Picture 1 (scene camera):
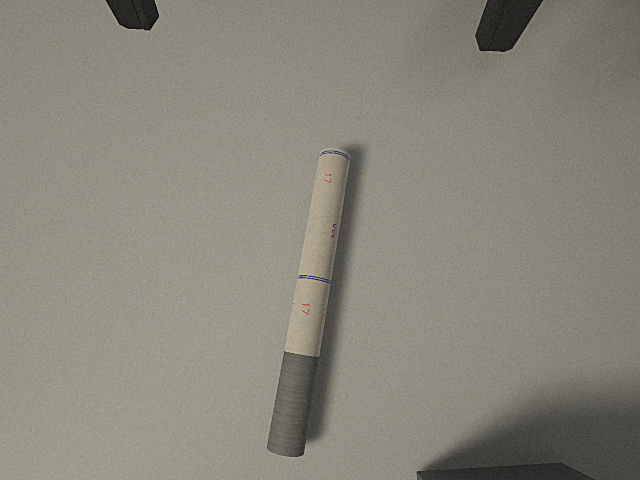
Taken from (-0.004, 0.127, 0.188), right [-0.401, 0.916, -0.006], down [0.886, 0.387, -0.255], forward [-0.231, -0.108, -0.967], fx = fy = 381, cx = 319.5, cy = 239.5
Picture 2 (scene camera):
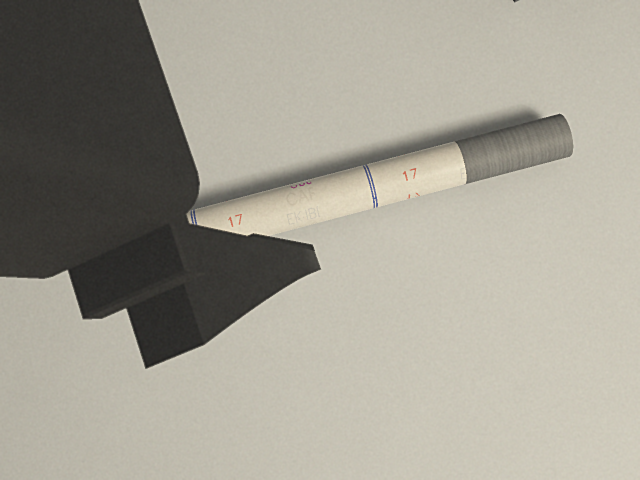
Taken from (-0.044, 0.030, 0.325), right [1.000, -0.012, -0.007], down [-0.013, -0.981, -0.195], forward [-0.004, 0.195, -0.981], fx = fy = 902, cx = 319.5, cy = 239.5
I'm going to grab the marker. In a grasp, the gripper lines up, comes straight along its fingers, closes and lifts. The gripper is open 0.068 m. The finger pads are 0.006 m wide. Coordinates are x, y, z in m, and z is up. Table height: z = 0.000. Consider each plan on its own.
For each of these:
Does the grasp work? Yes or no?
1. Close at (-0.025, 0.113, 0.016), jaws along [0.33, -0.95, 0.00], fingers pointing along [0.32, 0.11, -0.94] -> No
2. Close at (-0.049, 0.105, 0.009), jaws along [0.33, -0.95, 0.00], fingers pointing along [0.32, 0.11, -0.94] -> Yes
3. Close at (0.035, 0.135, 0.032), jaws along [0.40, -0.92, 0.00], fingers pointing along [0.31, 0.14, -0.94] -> No
